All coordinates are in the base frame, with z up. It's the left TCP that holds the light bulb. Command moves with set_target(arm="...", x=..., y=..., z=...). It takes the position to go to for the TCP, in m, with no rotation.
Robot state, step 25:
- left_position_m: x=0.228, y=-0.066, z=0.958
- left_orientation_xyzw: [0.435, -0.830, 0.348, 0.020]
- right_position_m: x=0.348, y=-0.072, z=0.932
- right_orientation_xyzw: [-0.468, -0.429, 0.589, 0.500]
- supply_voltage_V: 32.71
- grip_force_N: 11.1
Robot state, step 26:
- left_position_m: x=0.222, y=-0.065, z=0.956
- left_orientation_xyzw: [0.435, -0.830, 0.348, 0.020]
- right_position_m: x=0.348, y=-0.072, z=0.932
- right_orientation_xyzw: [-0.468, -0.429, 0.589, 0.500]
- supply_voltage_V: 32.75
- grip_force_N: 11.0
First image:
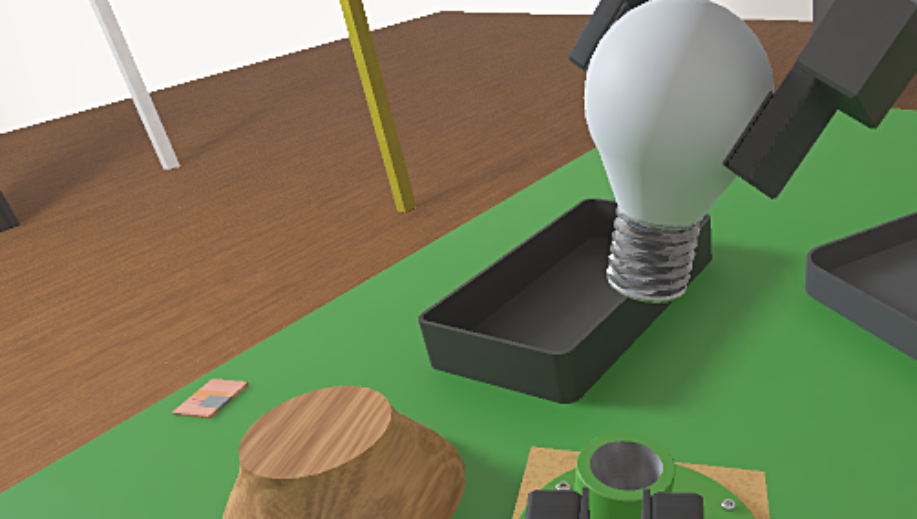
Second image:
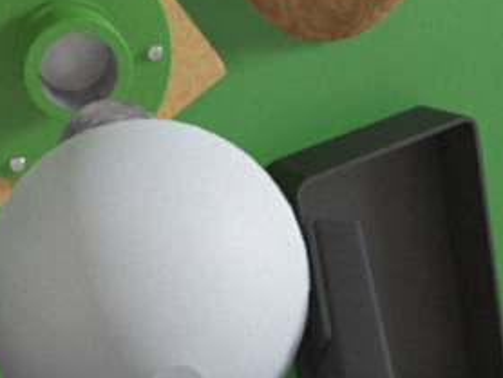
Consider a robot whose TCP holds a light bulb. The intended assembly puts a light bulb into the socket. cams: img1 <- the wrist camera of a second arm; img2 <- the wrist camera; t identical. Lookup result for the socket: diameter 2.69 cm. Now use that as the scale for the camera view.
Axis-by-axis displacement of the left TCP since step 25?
x=-0.006, y=0.001, z=-0.002
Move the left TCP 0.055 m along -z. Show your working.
Now at x=0.222, y=-0.065, z=0.956
Move by x=0.000, y=0.000, z=-0.055
x: 0.222 + 0.000 = 0.222
y: -0.065 + 0.000 = -0.065
z: 0.956 - 0.055 = 0.901
Answer: set_target(arm="left", x=0.222, y=-0.065, z=0.901)
